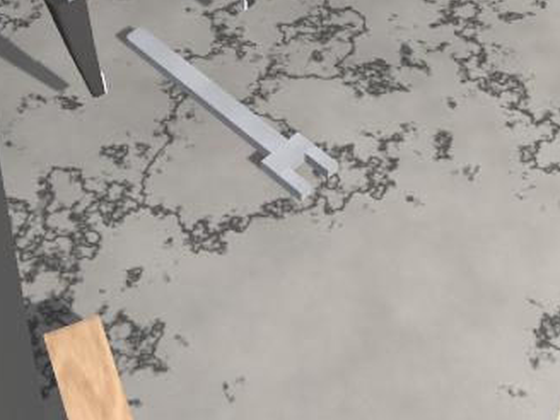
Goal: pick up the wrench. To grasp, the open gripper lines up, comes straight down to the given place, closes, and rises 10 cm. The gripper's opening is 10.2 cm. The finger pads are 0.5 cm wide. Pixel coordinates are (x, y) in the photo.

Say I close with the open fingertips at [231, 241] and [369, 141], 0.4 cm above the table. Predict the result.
It's held firmly, and lifts cleanly.
